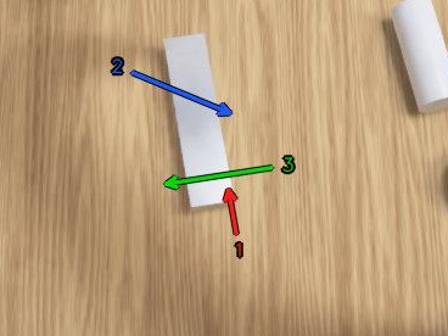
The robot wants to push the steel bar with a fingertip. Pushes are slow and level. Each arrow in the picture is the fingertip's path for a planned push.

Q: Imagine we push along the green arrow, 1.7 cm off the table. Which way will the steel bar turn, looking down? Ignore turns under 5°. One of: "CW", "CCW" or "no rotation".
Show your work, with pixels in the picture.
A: The push goes from (271, 167) to (166, 183).
In the picture, it goes mostly left.
The center of mass is at (197, 121).
The push's line passes below the center of mass.
Pushing left, below the center of mass, turns it clockwise.
Answer: CW
